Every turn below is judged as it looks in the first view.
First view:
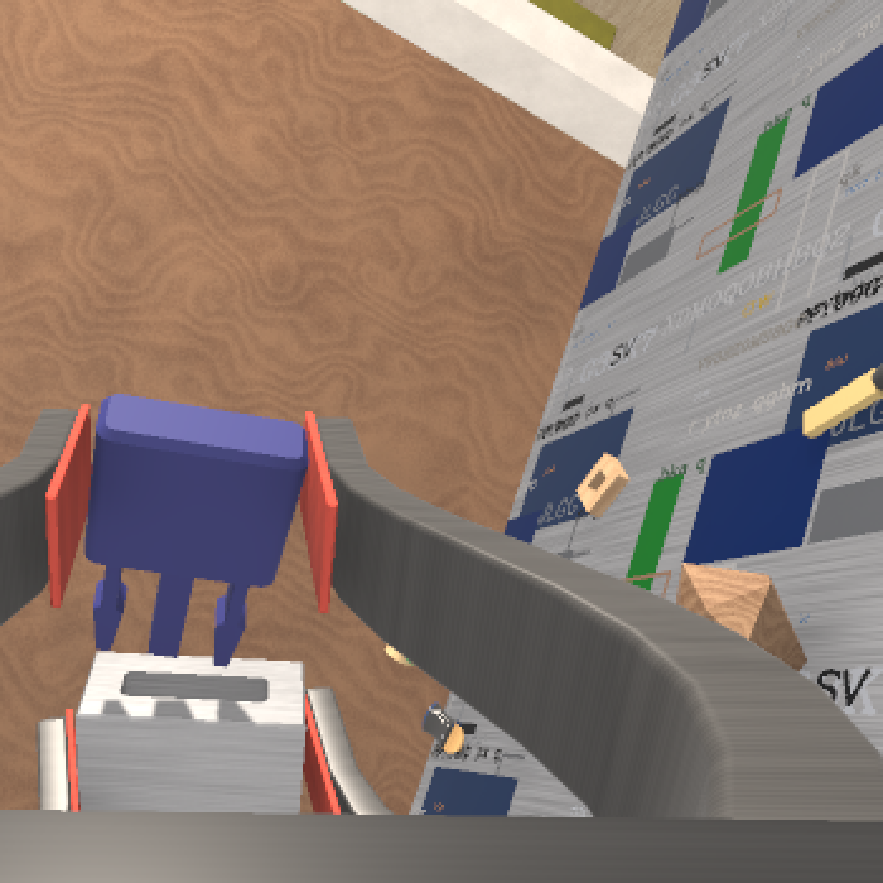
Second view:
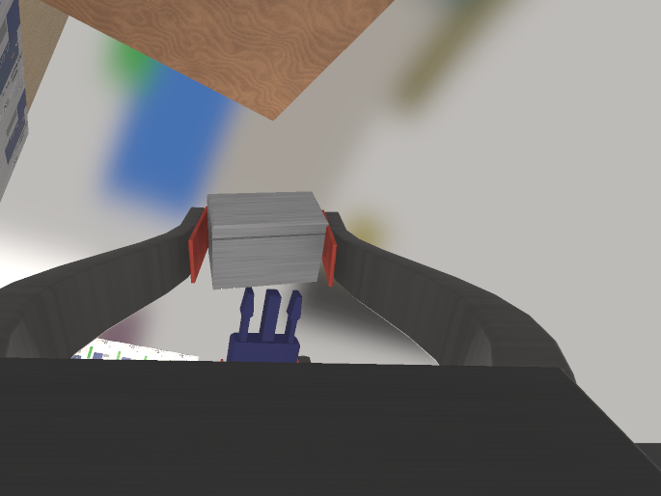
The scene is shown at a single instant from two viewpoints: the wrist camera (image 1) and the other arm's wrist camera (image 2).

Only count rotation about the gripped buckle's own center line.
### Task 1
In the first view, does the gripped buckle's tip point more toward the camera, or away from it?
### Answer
away
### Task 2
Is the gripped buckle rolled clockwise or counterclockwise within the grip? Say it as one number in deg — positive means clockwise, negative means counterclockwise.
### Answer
2.1
